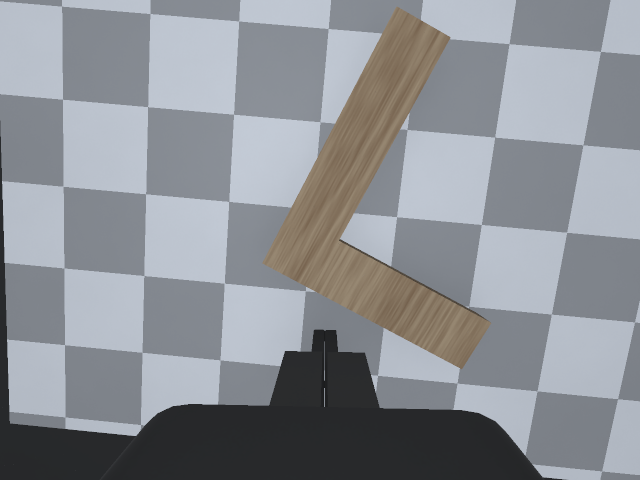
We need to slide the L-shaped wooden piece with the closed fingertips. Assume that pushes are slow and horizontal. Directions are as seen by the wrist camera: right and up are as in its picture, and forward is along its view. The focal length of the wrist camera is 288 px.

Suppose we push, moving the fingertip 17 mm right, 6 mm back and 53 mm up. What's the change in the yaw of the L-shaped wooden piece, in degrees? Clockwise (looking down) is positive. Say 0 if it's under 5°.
0

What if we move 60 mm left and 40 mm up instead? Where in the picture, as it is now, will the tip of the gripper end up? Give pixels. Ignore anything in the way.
[213, 272]

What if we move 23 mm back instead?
[325, 365]
